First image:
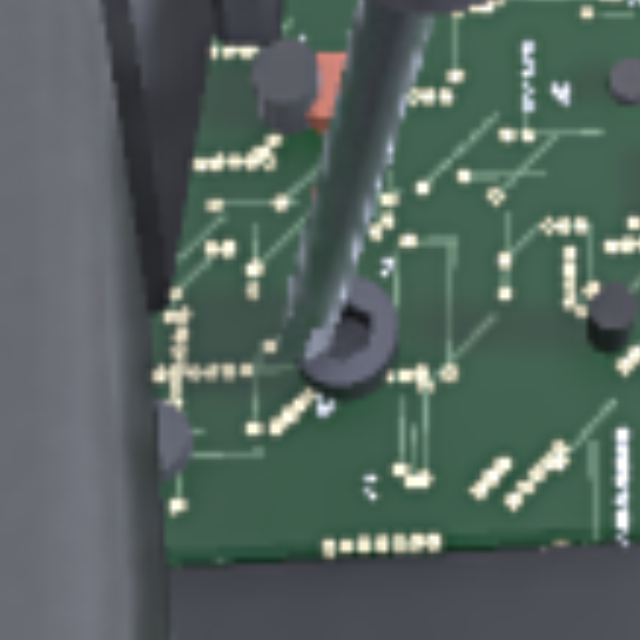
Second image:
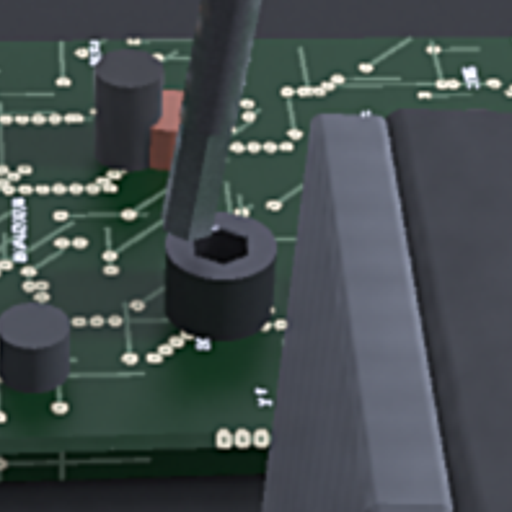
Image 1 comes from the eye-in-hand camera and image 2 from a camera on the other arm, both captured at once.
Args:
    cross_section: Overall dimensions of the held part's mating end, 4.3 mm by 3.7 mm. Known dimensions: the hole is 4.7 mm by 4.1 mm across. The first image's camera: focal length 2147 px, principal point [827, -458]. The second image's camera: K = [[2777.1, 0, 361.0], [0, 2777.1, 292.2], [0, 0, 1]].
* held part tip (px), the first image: [305, 334]
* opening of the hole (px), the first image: [344, 329]
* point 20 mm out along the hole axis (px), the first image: [331, 261]
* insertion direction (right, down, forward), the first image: [-0.14, 0.55, 0.82]
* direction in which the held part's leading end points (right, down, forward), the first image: [-0.26, 0.55, 0.79]
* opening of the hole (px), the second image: [221, 245]
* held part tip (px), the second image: [185, 227]
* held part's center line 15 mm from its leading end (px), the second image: [218, 63]
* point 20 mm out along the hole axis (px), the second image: [231, 26]
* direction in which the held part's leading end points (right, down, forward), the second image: [-0.20, 0.79, 0.59]
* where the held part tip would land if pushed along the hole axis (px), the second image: [184, 252]
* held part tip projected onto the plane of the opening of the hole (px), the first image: [307, 342]

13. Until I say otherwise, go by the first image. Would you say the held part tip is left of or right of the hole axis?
left

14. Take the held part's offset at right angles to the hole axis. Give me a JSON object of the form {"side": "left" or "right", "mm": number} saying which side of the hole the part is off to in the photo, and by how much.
{"side": "left", "mm": 3}

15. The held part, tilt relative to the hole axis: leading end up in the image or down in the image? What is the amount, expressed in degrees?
down, 1°

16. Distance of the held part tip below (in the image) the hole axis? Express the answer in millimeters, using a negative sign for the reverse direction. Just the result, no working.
+1

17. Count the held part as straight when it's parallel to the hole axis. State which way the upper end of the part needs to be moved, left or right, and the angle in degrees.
Left, 8 degrees

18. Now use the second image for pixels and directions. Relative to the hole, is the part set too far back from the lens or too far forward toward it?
Too far forward toward the lens, 1 mm.

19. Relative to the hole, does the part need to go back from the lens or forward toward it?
Back from the lens, 1 mm.
